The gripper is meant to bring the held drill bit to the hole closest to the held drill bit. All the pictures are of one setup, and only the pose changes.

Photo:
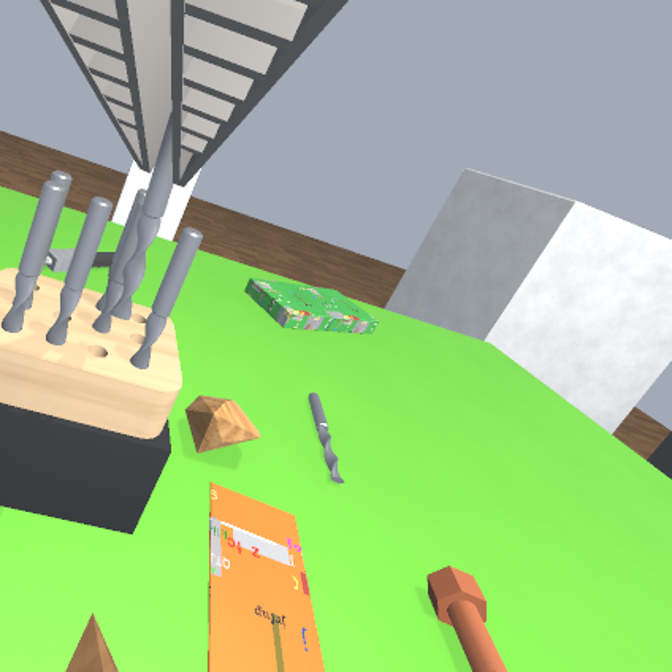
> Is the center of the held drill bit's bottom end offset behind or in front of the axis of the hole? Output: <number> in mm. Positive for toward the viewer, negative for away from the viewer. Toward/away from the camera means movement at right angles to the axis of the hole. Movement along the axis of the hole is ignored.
+2.3
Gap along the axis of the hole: 15.4 mm

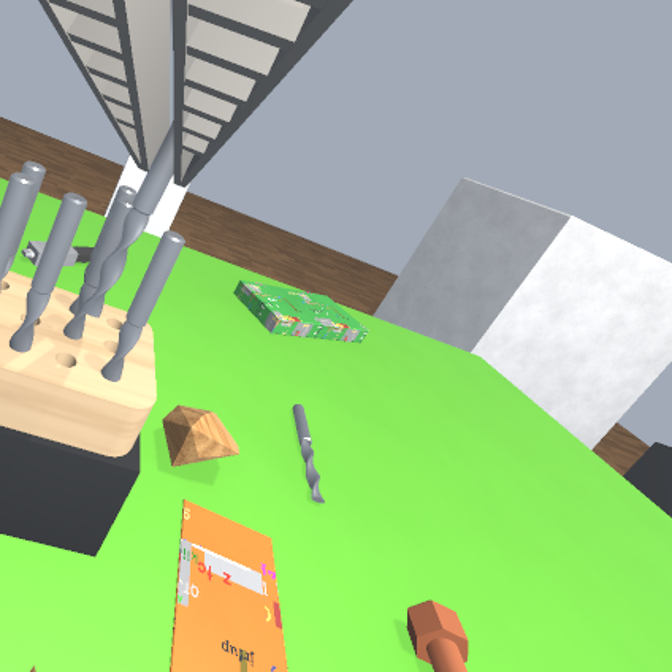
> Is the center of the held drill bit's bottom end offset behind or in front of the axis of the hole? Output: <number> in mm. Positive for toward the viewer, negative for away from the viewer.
-4.4
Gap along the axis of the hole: 14.5 mm

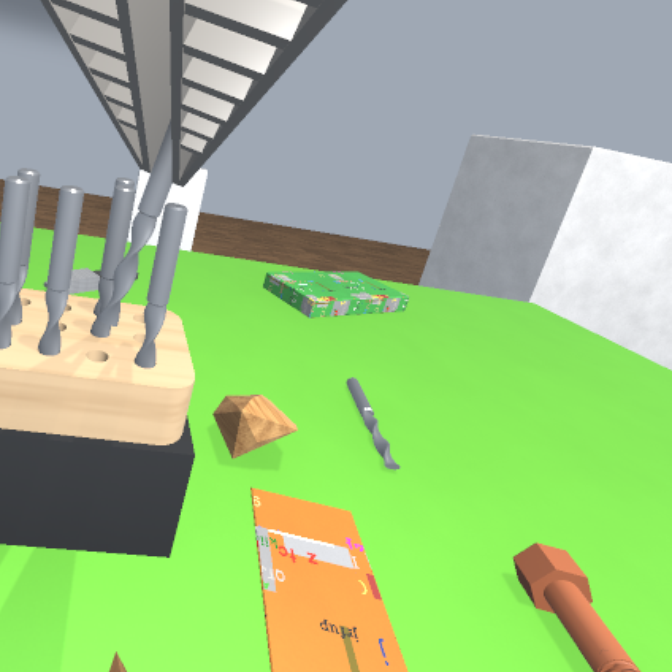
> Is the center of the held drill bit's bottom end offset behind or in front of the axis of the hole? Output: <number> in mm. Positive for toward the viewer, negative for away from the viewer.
-3.0
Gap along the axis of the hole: 9.4 mm

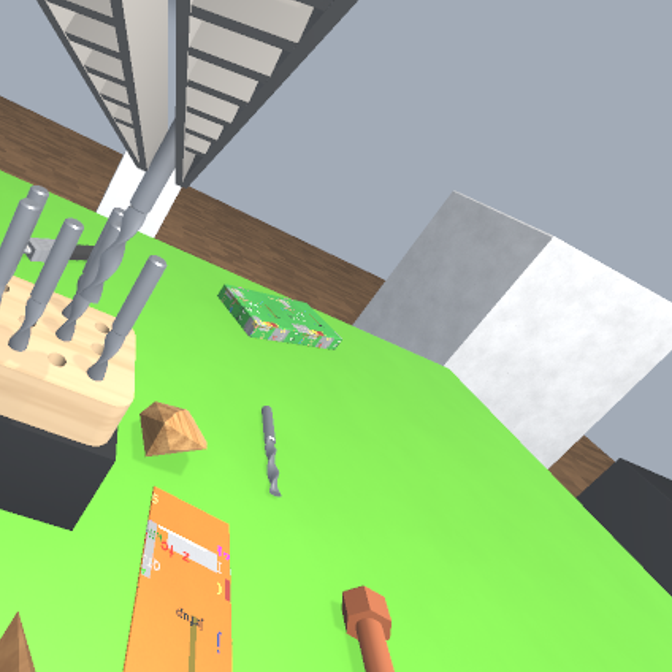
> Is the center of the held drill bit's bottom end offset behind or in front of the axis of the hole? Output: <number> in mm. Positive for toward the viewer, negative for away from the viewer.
+4.1
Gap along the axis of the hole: 27.9 mm

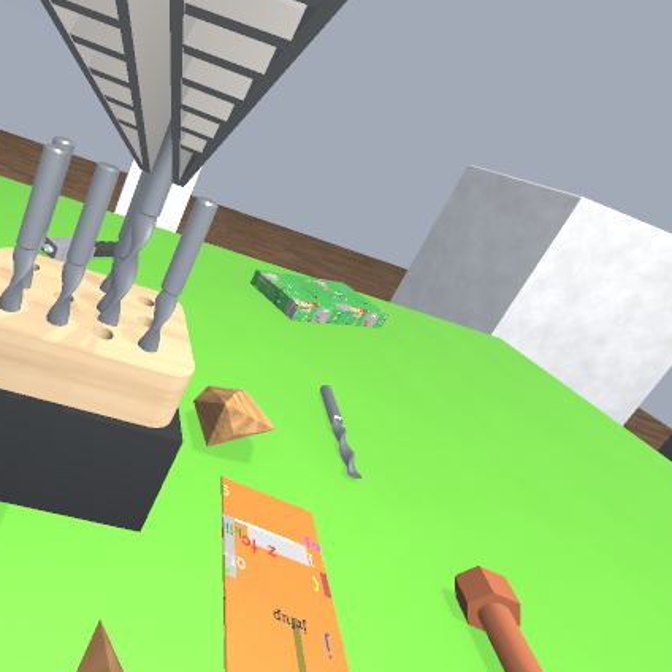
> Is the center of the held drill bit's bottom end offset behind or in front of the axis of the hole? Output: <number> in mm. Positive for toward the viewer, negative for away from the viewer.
0.0
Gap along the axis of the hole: 3.7 mm

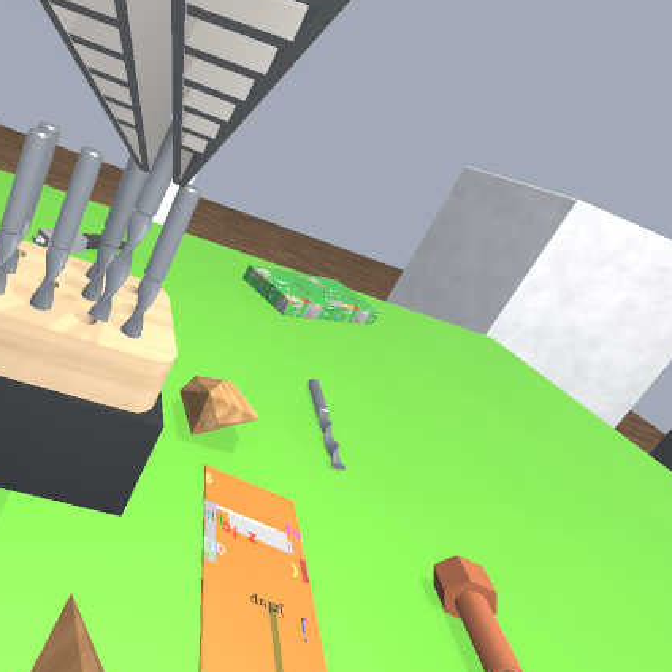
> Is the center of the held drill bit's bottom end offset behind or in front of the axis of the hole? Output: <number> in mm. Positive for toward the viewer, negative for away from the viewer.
+1.1
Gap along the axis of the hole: 2.2 mm

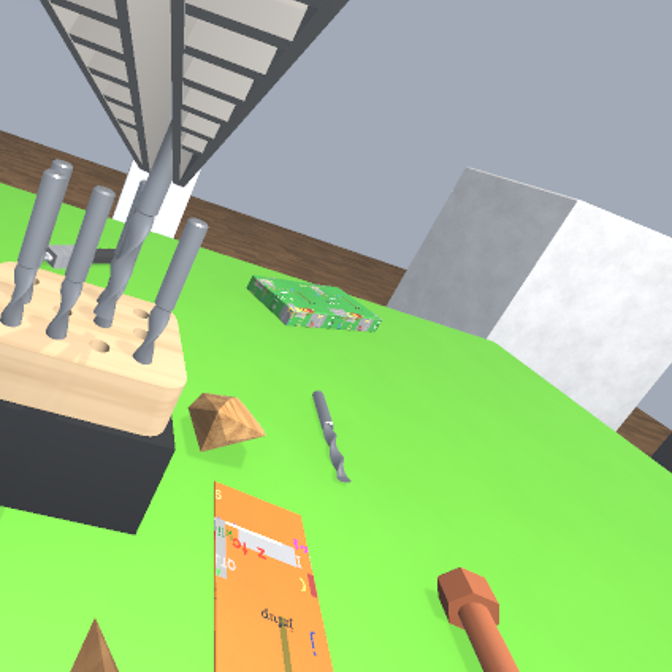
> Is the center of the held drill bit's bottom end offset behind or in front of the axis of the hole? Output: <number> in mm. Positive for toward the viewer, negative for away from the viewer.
+2.1
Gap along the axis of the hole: 11.3 mm

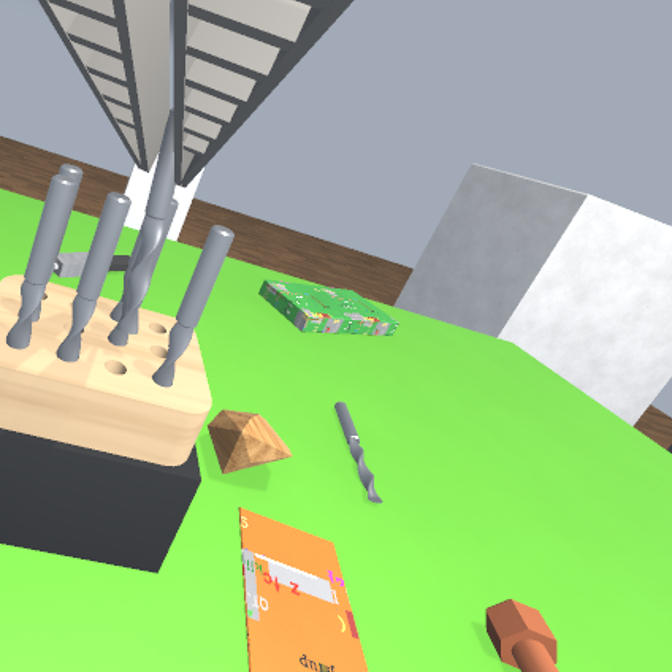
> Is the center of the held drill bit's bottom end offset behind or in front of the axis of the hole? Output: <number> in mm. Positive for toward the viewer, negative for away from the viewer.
-5.9
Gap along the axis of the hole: 8.5 mm
